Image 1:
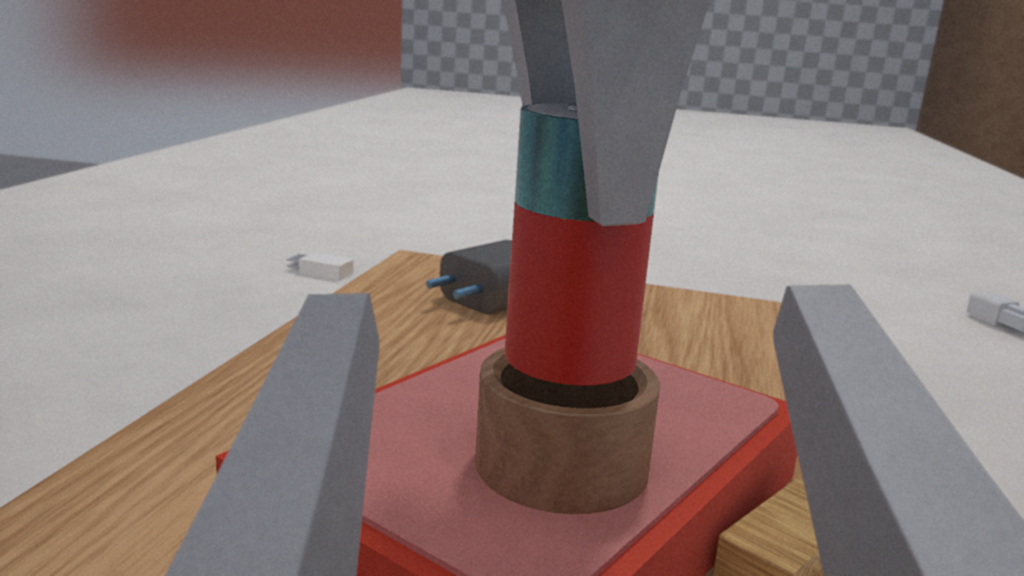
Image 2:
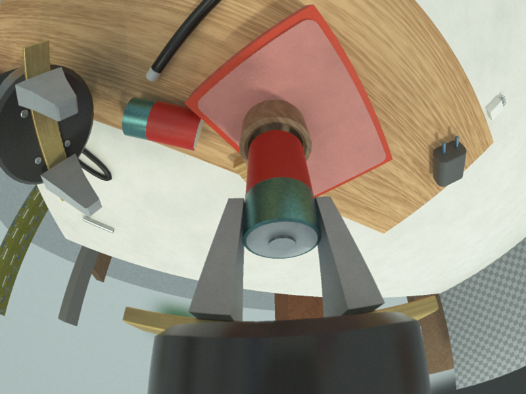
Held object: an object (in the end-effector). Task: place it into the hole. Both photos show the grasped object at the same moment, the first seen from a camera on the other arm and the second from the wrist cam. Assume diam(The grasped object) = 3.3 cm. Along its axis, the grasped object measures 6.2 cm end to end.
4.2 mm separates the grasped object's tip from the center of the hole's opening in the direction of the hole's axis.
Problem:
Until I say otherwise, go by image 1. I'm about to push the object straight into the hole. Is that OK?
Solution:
Yes. It's lined up and straight, so slide it straight in.
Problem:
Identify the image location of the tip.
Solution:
(570, 358)
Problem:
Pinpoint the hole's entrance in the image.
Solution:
(569, 373)
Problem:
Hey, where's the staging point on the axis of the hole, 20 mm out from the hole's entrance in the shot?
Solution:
(576, 298)
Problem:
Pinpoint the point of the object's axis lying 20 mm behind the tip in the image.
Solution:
(576, 282)
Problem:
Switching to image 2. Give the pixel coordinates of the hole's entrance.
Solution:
(275, 149)
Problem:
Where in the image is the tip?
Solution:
(276, 153)
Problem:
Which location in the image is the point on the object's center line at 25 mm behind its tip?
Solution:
(278, 181)
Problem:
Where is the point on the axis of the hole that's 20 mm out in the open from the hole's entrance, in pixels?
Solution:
(277, 170)
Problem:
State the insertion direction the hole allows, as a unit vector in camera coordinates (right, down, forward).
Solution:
[0.00, -0.74, 0.67]
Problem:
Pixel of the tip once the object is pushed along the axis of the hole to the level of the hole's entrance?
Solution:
(275, 149)
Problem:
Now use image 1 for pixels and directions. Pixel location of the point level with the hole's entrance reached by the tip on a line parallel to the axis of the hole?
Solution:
(568, 373)
